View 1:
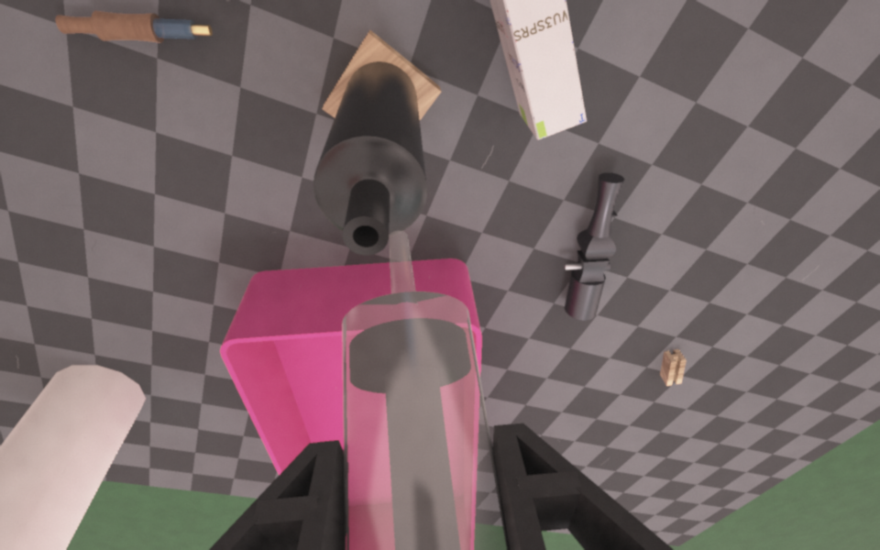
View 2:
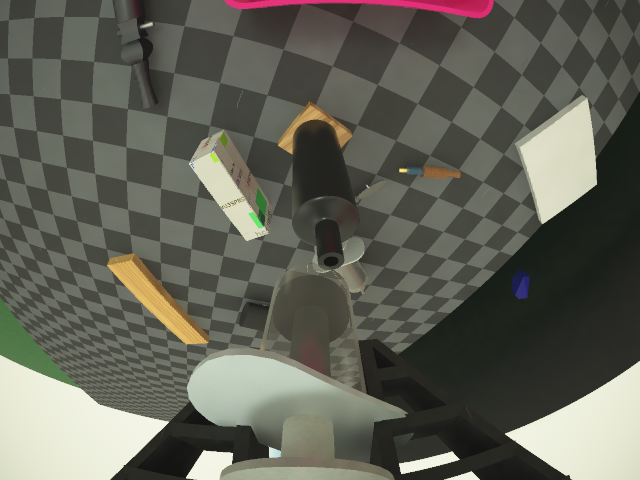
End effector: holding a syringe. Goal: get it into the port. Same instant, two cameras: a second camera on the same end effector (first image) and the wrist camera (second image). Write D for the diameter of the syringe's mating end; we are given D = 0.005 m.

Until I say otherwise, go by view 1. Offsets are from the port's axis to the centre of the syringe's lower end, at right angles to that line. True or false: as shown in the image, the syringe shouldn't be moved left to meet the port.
False
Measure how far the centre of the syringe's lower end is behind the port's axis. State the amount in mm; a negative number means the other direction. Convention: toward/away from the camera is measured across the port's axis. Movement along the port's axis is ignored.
-1.6
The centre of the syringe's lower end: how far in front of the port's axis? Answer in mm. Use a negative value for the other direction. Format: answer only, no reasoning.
1.6
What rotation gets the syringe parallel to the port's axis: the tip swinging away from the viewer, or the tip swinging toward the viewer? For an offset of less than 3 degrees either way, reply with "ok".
away
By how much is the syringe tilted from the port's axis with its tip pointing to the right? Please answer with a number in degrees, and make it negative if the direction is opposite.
-6
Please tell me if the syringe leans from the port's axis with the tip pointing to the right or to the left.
left
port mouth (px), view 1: (365, 236)
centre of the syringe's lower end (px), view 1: (398, 236)
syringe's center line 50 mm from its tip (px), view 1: (422, 497)
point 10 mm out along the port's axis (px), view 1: (362, 263)
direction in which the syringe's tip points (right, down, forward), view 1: [-0.12, -0.85, 0.51]
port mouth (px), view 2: (331, 261)
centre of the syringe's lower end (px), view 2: (312, 267)
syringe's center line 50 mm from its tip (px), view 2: (309, 370)
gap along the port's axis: 1.6 mm
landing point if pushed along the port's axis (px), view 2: (312, 263)
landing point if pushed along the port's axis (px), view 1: (398, 232)
